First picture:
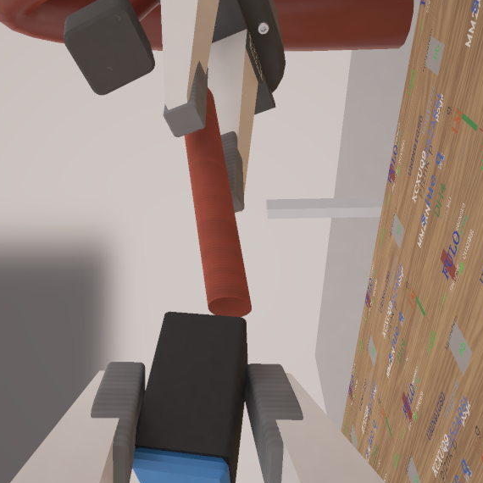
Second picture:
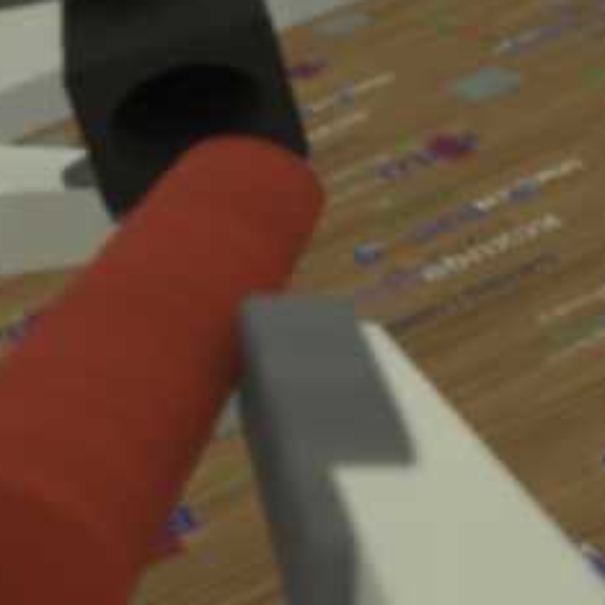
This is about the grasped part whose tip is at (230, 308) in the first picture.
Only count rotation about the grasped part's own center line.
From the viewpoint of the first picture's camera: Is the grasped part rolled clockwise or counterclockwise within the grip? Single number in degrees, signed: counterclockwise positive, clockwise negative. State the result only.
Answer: 8
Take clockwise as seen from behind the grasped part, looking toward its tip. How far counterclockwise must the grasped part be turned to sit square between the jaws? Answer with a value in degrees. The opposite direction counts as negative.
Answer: 8
